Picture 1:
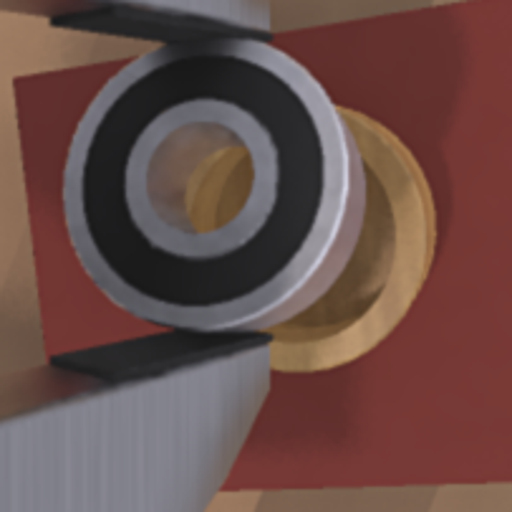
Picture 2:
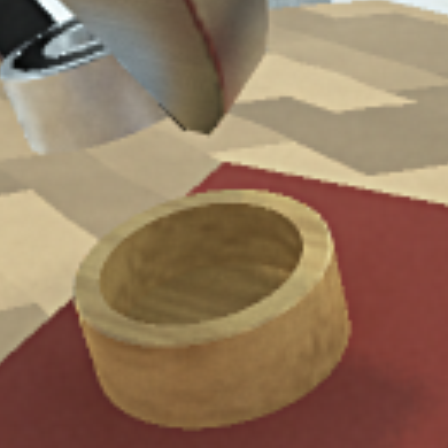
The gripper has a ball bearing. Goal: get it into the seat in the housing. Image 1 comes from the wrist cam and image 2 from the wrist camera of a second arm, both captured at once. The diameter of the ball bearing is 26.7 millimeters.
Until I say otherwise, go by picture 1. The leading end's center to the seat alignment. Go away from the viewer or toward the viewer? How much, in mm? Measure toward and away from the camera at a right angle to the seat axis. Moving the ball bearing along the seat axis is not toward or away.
1.9 mm away
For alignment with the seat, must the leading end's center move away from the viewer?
yes
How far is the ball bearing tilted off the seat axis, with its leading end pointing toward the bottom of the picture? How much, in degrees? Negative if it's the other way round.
12.2
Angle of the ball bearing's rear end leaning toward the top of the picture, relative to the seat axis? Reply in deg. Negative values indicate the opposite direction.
12.2
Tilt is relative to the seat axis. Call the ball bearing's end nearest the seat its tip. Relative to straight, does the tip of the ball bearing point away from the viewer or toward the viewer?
away
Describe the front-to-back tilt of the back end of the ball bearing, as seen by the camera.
Leaning toward the camera
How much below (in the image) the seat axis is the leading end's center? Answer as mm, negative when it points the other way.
-6.0
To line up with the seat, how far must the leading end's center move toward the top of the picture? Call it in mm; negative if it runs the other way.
-6.0
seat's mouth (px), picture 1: (289,236)
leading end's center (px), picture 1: (233,196)
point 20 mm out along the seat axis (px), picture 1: (240,255)
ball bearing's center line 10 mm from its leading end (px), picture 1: (200,177)
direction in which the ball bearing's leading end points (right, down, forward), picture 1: [0.23, 0.21, 0.95]
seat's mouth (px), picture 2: (199,261)
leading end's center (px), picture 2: (126,103)
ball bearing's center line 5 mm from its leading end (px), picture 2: (111,67)
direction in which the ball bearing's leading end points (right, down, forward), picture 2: [0.39, 0.87, 0.31]
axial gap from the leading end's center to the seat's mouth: 22.5 mm
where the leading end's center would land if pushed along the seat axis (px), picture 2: (166,247)
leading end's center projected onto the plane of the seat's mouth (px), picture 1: (290,186)
